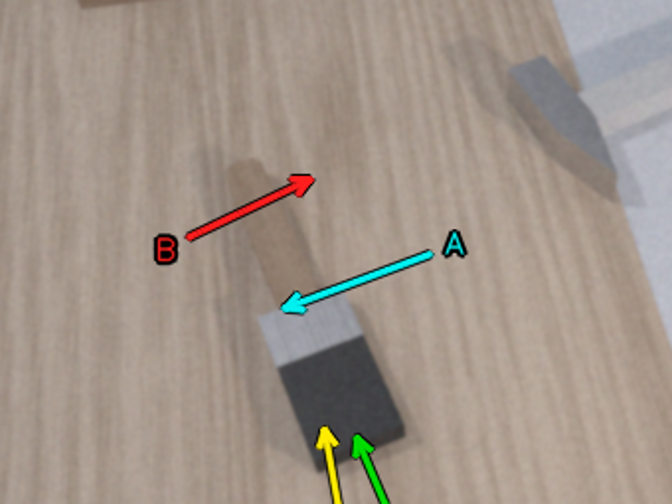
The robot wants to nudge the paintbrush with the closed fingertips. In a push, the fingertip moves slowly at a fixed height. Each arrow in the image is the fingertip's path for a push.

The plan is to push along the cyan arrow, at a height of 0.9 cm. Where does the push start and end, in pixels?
From [429, 254] to [285, 308]

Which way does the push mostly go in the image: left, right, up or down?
left

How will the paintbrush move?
It slides, and turns counterclockwise by about 5° (seen from above).
